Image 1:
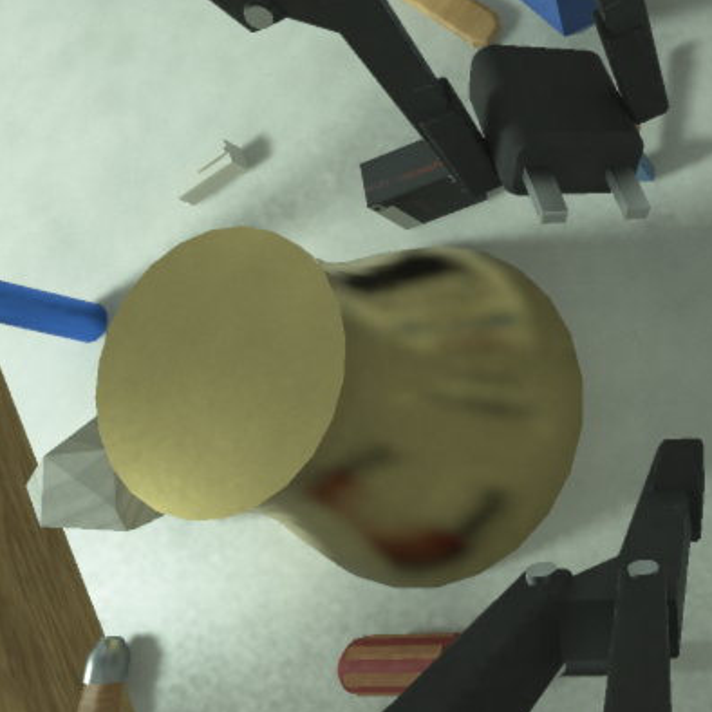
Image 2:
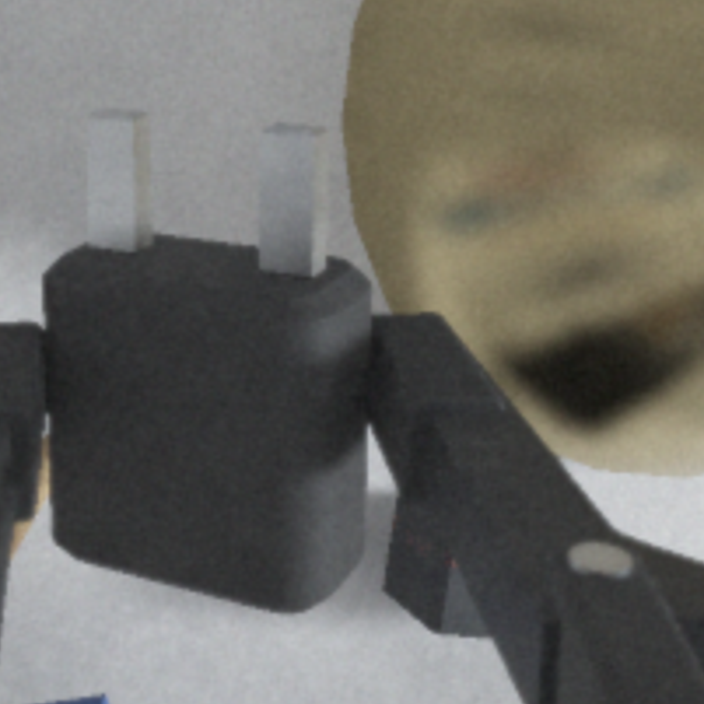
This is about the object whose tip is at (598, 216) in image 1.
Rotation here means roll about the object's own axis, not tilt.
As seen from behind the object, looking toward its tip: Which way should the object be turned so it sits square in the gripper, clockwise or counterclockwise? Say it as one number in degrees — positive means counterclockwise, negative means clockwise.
-30
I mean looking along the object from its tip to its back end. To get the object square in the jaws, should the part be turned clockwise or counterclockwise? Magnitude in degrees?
30° counterclockwise
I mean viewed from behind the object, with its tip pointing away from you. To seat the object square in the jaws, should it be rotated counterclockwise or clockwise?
clockwise
